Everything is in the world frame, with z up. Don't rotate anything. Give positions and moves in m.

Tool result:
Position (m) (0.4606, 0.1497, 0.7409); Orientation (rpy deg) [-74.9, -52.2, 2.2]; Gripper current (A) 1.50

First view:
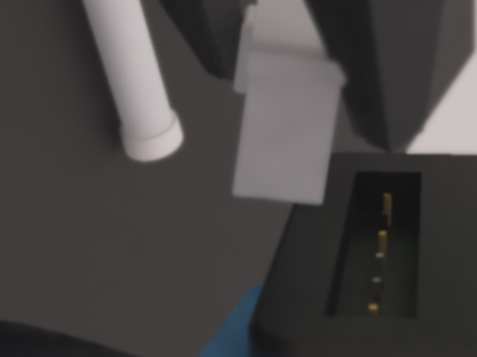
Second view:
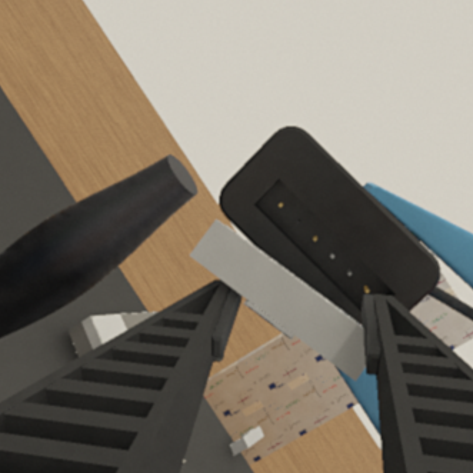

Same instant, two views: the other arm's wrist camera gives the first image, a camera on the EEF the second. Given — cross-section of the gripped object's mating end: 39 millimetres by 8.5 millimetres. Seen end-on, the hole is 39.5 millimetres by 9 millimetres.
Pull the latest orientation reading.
[-74.9, -52.2, 2.2]
